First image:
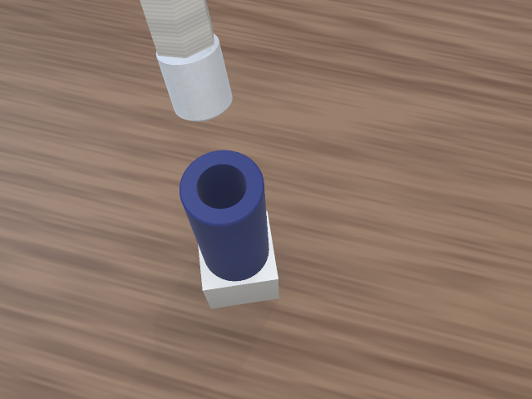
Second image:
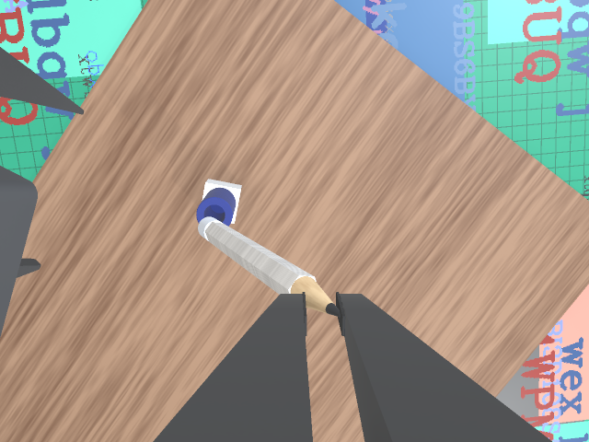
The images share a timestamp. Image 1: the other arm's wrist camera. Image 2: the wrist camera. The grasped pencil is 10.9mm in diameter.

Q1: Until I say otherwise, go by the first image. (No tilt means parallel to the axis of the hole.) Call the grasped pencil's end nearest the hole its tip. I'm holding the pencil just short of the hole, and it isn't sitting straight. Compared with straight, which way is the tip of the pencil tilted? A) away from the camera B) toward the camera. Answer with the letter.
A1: B
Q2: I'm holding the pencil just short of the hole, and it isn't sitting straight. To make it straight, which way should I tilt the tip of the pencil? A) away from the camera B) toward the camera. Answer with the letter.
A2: A
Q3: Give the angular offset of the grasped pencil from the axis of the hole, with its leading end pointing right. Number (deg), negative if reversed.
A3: +3
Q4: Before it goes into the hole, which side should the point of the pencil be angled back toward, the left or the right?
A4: It should be angled back toward the left.
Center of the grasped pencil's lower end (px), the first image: (204, 106)
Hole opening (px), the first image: (221, 186)
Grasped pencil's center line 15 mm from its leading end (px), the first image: (183, 32)
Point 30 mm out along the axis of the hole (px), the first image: (205, 113)
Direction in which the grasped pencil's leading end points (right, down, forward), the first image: [0.16, 0.70, 0.70]
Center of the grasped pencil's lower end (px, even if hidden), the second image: (208, 227)
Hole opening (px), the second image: (214, 215)
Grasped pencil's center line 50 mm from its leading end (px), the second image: (240, 248)
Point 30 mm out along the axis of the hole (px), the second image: (209, 225)
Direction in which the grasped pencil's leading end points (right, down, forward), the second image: [-0.41, -0.17, 0.89]
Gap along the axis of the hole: 32.8 mm
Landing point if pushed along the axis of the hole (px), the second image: (213, 215)
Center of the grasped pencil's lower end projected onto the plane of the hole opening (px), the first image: (222, 187)
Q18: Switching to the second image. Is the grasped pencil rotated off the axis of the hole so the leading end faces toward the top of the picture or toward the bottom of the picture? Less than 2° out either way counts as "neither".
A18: neither
